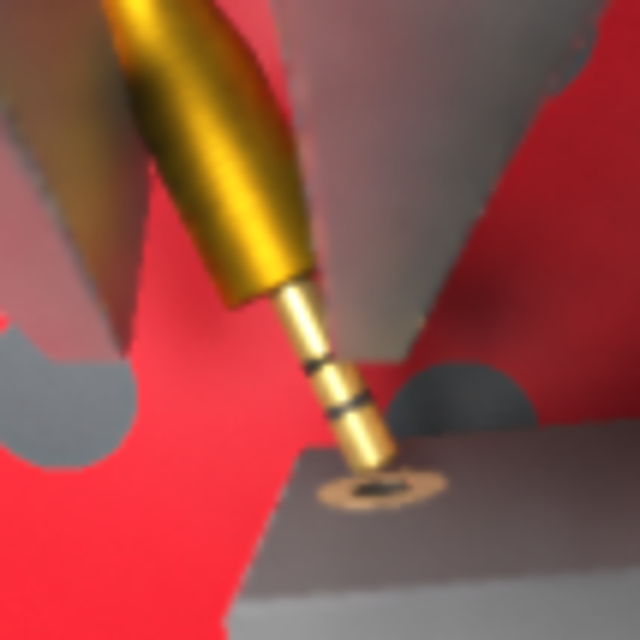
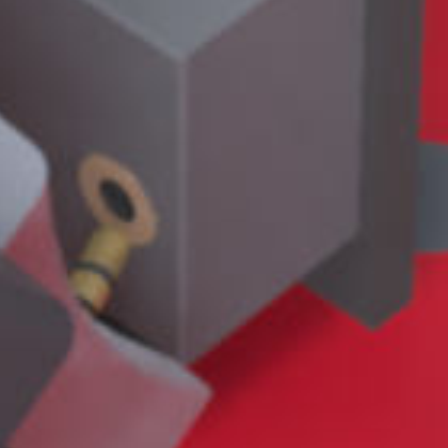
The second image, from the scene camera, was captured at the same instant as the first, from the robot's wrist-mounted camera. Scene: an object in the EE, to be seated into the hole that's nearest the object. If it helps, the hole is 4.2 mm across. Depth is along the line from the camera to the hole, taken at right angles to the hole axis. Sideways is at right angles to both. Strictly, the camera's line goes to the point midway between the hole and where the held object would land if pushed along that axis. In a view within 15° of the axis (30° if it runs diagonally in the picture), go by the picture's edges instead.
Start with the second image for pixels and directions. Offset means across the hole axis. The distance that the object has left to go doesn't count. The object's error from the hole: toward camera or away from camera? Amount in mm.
Away from camera, 2.8 mm.
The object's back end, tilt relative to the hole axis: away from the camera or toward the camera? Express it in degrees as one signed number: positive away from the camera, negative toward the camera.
-6
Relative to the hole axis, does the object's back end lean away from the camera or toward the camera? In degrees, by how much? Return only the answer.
toward, 6°
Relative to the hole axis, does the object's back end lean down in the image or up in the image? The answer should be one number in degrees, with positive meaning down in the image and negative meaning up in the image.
21
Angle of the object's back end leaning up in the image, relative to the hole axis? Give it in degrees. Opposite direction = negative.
-21
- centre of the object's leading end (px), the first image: (378, 466)
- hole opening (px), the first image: (381, 488)
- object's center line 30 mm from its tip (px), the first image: (182, 63)
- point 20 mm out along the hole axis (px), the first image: (349, 182)
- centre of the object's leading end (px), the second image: (115, 237)
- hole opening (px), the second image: (117, 200)
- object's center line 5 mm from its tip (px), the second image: (91, 282)
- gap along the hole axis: 0.6 mm
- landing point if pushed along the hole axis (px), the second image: (120, 233)
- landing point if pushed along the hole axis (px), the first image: (379, 475)
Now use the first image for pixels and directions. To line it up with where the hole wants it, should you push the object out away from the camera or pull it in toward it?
Pull in
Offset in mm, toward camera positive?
-3.7 mm
